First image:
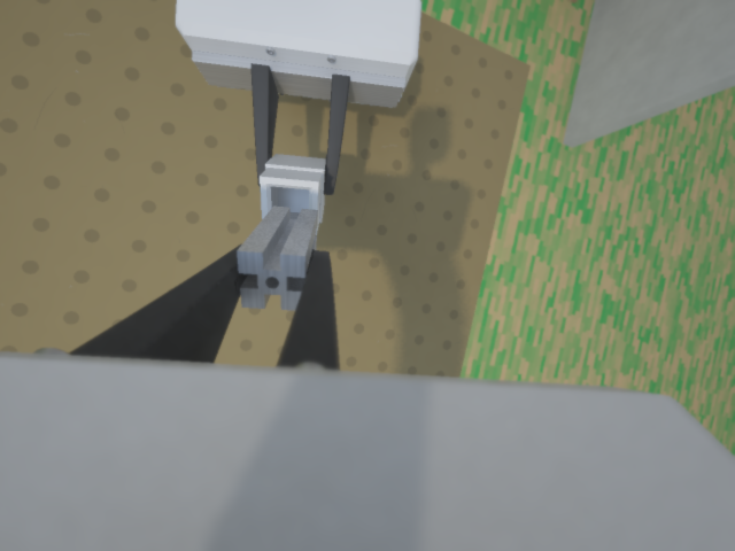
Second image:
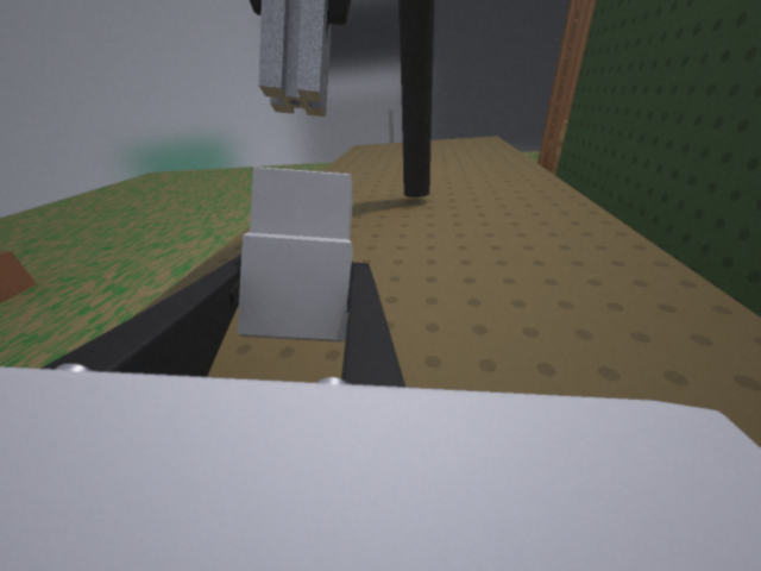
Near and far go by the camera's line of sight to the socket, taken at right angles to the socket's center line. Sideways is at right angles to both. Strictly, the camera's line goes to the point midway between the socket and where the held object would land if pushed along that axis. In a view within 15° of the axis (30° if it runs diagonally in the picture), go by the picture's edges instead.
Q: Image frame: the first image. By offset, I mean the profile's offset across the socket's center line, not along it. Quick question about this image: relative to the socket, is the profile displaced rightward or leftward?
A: It's displaced rightward.

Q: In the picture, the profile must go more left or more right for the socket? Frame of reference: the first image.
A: More left

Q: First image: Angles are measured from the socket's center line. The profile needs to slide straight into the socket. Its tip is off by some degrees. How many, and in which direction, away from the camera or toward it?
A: 4 degrees, away from the camera.

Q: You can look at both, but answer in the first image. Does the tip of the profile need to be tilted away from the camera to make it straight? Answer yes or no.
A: no

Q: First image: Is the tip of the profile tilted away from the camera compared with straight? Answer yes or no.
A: yes

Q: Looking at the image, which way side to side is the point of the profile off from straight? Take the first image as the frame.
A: Right
